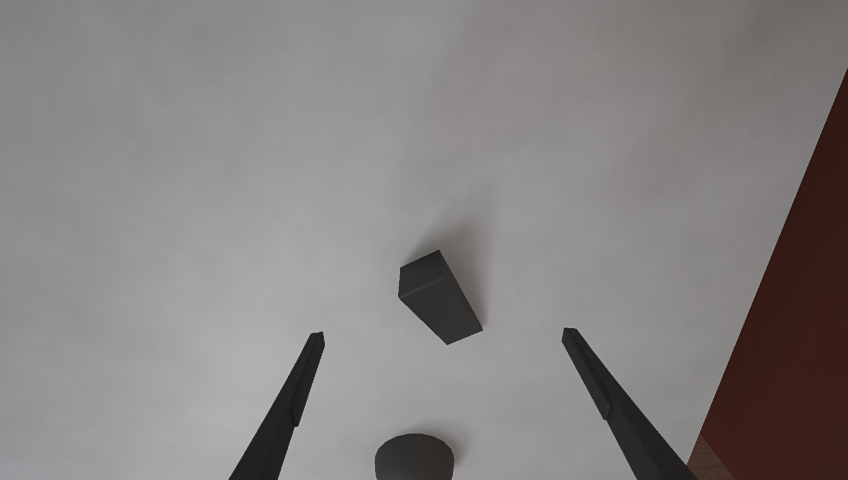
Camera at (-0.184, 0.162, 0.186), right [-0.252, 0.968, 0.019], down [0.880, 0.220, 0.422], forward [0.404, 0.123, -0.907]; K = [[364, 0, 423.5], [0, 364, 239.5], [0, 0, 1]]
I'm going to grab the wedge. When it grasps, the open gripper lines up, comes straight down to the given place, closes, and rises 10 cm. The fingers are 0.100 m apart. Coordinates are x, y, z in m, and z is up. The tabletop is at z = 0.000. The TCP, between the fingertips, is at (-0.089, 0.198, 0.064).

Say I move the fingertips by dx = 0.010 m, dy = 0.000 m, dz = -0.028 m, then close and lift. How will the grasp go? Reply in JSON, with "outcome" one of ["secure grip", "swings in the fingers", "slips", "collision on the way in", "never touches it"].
{"outcome": "never touches it"}

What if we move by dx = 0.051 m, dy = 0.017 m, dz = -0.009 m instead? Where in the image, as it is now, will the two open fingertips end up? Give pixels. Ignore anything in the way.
(347, 409) and (545, 405)

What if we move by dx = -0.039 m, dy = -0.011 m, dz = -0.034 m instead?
(330, 218) and (548, 215)
